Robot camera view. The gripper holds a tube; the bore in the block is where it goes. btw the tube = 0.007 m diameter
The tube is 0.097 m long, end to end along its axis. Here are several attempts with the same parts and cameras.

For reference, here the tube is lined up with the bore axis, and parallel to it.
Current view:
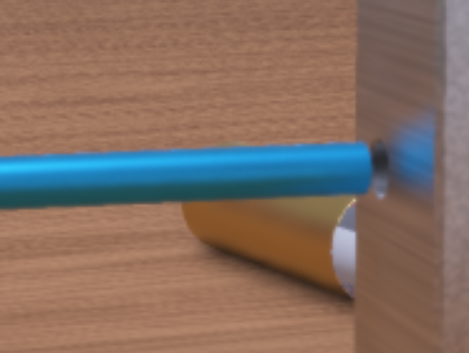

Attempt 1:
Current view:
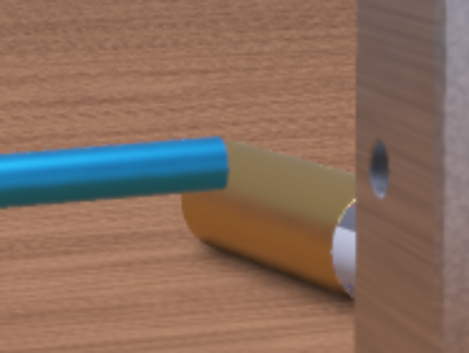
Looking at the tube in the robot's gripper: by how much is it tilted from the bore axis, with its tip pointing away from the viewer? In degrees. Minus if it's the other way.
3

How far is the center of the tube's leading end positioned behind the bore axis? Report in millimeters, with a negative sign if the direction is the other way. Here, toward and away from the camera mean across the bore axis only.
-1.5

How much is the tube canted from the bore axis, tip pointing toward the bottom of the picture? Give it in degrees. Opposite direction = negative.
-2
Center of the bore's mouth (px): [378, 167]
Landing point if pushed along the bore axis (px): [381, 156]

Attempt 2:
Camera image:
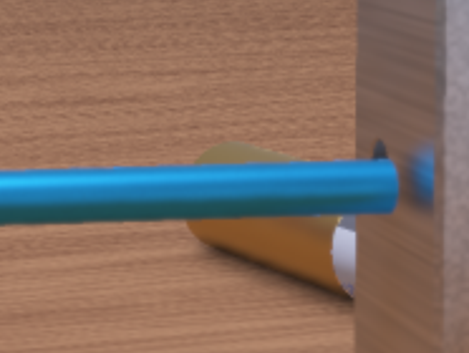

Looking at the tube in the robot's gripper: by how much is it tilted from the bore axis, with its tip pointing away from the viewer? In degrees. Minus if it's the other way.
0

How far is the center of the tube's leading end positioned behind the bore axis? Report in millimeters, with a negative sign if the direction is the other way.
-8.5

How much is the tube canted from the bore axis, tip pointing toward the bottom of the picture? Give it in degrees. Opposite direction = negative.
1
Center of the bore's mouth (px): [378, 167]
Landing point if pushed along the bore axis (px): [401, 186]

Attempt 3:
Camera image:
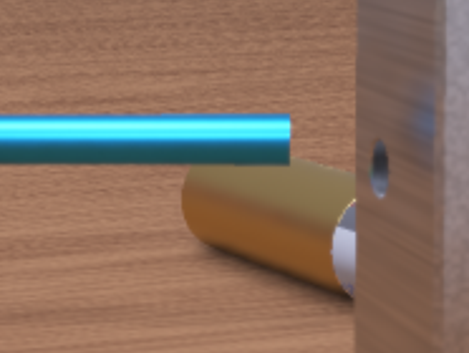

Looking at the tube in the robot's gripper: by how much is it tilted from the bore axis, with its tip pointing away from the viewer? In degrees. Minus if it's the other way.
-17

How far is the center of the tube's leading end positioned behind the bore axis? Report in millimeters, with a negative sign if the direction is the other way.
7.0

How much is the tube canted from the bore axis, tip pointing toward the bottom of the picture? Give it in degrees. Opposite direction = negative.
2
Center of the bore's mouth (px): [378, 167]
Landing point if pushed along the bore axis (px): [360, 137]

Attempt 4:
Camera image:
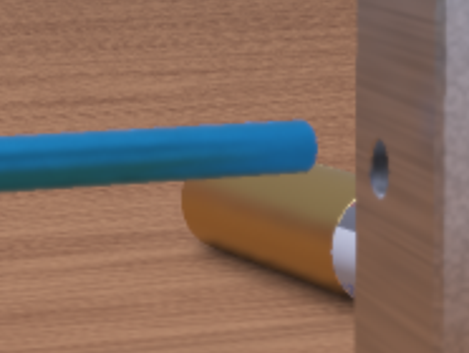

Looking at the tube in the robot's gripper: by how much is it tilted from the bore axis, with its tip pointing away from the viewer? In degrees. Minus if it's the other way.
18

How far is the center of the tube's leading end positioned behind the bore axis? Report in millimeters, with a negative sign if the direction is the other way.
0.8

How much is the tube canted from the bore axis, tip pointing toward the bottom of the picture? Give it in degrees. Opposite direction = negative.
-1
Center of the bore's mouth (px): [378, 167]
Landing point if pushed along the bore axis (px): [375, 143]

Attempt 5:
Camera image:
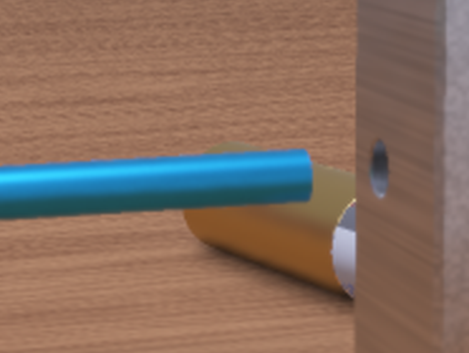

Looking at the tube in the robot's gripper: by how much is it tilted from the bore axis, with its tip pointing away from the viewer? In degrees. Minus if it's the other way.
-1

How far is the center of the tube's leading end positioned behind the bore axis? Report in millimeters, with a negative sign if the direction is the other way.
-3.7

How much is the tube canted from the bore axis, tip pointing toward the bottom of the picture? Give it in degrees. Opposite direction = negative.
-1
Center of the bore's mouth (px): [378, 167]
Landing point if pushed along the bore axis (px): [388, 172]

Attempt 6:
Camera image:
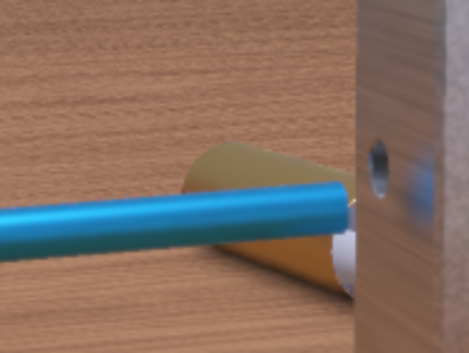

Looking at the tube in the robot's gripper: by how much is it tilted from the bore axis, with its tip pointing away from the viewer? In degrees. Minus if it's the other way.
1

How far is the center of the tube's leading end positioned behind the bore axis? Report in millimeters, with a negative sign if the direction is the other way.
0.8

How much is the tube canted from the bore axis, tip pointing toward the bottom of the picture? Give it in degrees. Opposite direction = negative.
-2
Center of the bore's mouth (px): [378, 167]
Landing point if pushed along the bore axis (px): [378, 206]
